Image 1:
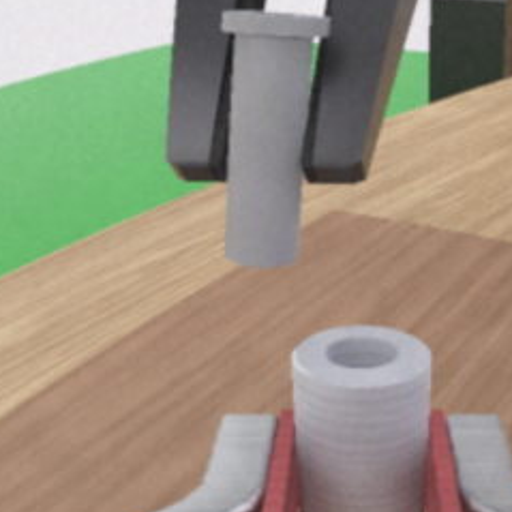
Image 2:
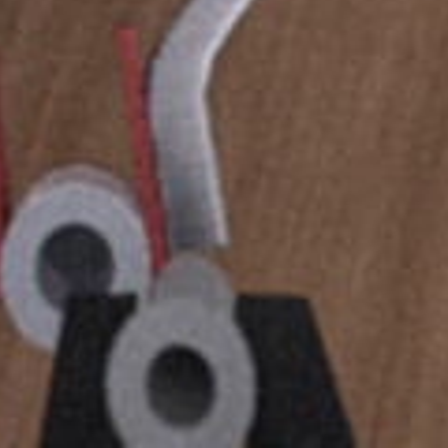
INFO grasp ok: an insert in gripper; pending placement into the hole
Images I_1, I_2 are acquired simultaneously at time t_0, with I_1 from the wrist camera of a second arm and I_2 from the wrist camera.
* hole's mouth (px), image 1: (361, 352)
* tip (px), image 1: (261, 255)
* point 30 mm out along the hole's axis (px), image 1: (360, 97)
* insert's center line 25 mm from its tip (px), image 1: (274, 41)
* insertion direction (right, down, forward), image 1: [0.00, 0.87, 0.49]
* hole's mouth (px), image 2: (74, 268)
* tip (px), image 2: (192, 305)
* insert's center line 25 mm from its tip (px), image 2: (182, 375)
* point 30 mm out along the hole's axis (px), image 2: (64, 333)
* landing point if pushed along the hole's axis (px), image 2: (185, 283)
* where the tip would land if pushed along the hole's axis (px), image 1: (265, 341)
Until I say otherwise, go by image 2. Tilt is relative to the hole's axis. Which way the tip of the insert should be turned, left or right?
It should be turned to the left.
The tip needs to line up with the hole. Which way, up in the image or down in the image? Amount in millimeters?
up, 1.4 mm
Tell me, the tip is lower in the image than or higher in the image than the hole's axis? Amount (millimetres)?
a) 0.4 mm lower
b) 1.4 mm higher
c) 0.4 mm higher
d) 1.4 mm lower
d
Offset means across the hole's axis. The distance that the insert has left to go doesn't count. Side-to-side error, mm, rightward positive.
12.1 mm
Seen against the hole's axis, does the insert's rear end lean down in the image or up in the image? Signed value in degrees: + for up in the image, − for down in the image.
-1
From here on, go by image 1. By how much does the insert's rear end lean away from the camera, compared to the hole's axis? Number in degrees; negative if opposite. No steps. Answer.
-1
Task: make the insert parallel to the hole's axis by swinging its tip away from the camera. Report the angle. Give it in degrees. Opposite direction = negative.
-1
